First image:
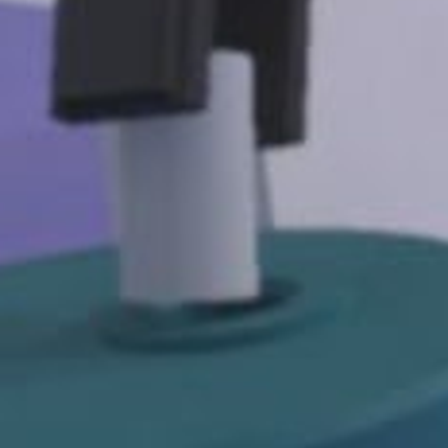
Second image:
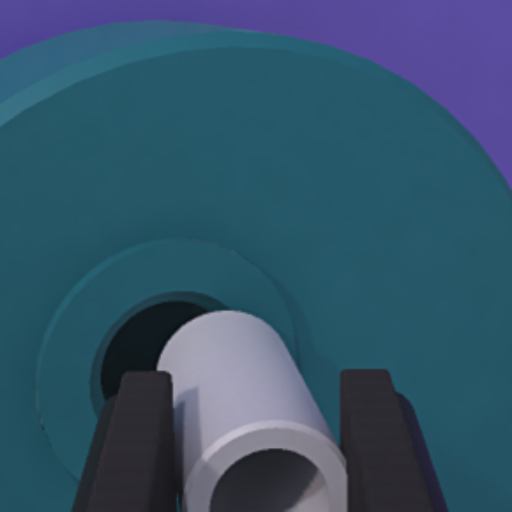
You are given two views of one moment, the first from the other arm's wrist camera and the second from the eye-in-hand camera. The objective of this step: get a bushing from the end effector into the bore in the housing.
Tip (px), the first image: [189, 296]
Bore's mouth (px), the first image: [219, 299]
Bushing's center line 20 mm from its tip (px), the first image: [184, 127]
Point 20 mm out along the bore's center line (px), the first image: [197, 136]
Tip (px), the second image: [224, 376]
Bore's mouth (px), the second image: [173, 374]
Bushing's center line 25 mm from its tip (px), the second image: [263, 488]
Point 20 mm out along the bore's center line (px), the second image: [236, 449]
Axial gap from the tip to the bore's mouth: 2 mm
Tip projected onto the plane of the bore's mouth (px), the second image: [218, 370]
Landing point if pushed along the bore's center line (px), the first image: [191, 312]
